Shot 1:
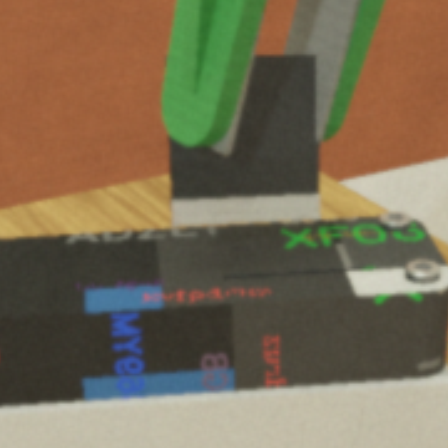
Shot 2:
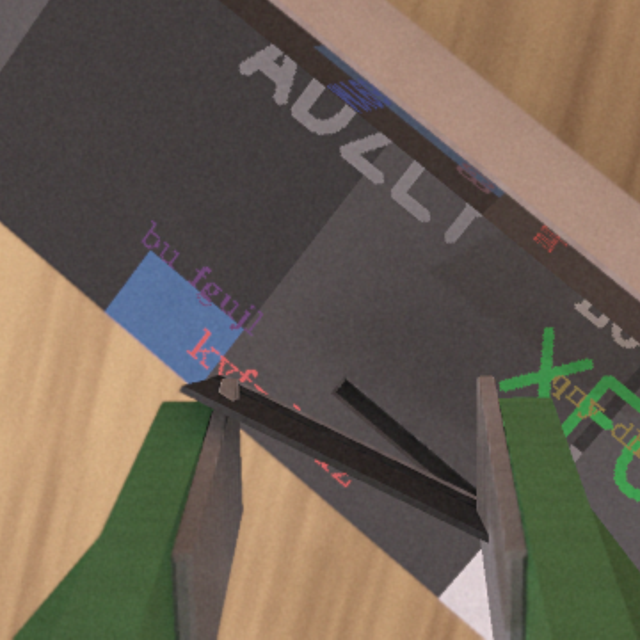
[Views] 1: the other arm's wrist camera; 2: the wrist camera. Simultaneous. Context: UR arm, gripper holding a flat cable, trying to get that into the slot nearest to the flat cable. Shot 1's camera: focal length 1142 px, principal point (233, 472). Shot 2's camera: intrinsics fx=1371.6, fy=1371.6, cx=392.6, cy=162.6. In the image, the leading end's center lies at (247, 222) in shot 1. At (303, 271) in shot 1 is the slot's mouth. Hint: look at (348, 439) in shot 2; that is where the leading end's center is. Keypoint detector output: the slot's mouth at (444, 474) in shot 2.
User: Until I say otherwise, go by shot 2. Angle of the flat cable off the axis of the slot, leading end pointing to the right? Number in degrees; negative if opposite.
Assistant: -12
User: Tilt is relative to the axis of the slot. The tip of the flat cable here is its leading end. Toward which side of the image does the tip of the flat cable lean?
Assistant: Left
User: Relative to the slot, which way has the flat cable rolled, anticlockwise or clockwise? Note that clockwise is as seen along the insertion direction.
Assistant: Anticlockwise
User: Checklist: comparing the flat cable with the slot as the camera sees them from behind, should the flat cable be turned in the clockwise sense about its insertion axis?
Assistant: Yes
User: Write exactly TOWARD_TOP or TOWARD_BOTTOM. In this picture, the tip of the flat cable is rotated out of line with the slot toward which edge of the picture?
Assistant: TOWARD_BOTTOM
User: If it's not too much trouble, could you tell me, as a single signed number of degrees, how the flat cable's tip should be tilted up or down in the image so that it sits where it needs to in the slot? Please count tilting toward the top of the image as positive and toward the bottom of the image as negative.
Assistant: +14°
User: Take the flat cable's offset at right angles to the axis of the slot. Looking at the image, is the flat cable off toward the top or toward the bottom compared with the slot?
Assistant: It's off toward the top of the image.
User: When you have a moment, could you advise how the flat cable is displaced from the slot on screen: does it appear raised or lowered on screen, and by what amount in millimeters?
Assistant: Raised, 6.0 mm
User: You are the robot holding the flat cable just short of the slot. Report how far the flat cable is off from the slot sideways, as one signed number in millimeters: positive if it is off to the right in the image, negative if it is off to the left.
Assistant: -7.3 mm
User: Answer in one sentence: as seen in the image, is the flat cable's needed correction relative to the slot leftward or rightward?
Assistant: Its needed correction is rightward.
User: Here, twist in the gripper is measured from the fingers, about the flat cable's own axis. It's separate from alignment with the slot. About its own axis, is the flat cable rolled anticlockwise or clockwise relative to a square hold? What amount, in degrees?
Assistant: Clockwise, 26°
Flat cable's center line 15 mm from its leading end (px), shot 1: (245, 128)
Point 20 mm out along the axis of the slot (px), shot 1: (304, 157)
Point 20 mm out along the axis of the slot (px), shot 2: (401, 552)
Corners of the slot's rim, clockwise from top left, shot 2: (345, 379), (556, 557), (545, 570), (334, 392)
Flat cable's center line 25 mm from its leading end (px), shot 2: (338, 464)
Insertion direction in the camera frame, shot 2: [0.22, -0.11, 0.97]
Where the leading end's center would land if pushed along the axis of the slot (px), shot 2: (372, 410)
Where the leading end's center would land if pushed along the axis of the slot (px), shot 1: (248, 274)
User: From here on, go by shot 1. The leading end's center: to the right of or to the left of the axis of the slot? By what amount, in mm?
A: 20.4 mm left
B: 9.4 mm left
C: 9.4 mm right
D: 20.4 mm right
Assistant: B
